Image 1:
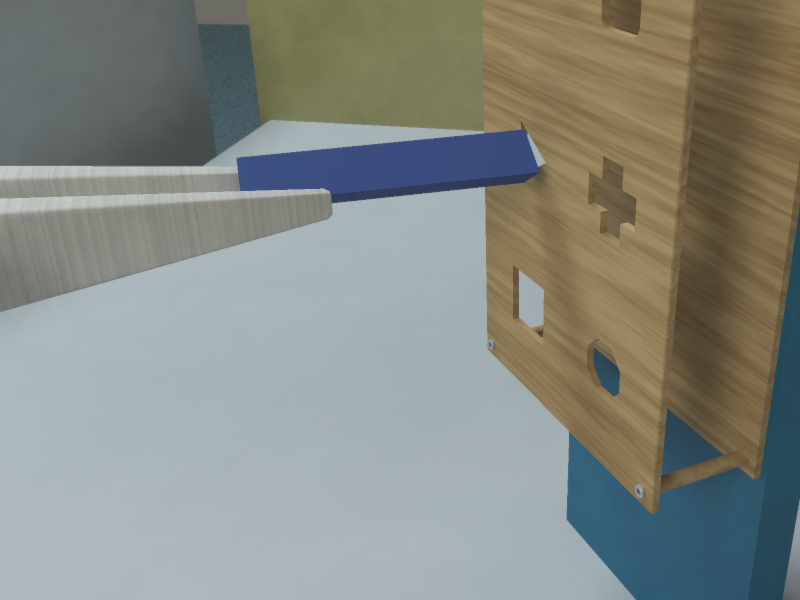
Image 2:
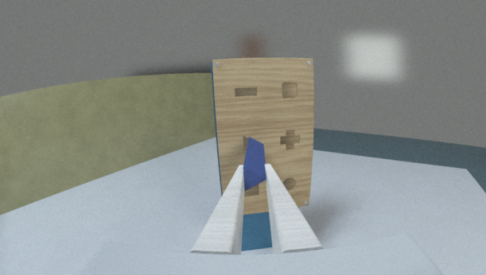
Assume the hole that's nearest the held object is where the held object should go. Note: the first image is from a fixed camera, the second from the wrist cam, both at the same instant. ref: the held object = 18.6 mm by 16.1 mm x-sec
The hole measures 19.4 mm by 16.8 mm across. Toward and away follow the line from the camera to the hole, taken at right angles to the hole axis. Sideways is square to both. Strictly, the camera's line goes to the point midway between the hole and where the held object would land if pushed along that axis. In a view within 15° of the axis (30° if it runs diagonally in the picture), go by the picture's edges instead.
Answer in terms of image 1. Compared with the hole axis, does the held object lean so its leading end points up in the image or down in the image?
Down

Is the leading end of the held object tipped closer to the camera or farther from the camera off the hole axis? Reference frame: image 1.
Closer

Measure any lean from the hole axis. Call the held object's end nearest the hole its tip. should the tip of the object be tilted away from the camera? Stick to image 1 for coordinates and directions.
yes

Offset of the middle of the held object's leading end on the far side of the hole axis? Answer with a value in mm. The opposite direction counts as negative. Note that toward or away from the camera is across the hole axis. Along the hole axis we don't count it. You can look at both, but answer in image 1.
-5.3

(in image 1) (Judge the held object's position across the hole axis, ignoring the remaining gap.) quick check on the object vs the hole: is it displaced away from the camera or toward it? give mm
toward the camera, 5.3 mm
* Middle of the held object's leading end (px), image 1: (529, 161)
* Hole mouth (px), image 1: (528, 153)
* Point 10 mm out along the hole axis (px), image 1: (502, 158)
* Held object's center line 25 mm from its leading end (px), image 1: (455, 169)
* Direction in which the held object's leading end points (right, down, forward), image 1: [0.98, -0.12, 0.16]
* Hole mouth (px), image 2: (248, 143)
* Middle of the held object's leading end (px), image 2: (254, 144)
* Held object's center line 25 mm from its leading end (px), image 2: (253, 150)
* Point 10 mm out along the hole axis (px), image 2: (249, 146)
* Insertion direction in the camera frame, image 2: [-0.12, -0.24, 0.96]
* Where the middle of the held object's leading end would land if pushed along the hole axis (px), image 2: (253, 143)
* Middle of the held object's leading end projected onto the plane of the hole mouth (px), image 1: (537, 159)

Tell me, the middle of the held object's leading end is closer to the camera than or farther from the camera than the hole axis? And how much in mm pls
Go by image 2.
3.1 mm farther

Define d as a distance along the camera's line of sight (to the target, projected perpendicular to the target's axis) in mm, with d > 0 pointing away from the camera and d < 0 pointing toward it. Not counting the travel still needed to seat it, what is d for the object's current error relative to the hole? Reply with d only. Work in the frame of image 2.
3.1
